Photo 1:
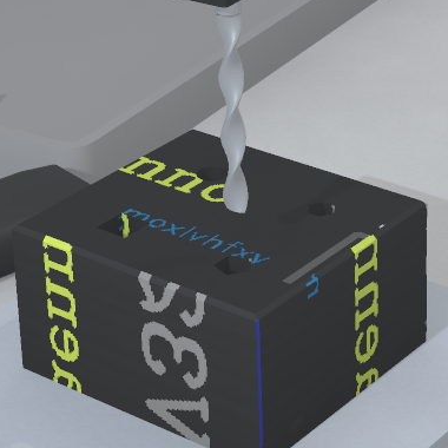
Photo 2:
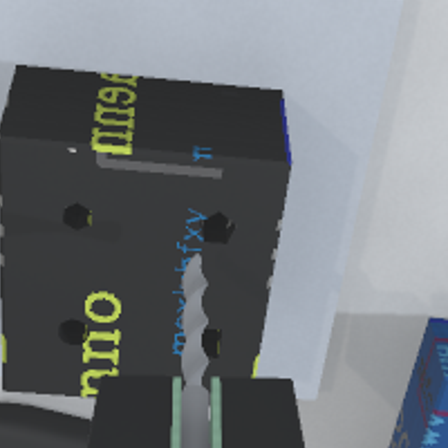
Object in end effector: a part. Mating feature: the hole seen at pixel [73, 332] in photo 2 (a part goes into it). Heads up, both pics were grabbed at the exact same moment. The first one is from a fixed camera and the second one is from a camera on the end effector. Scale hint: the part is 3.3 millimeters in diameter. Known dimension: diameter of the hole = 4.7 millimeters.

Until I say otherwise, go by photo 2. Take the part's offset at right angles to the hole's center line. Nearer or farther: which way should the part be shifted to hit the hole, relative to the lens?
Farther
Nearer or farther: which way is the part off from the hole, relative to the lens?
Nearer
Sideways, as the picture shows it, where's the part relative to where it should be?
Too far right
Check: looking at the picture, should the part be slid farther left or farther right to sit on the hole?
Farther left
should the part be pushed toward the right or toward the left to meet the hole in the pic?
toward the left
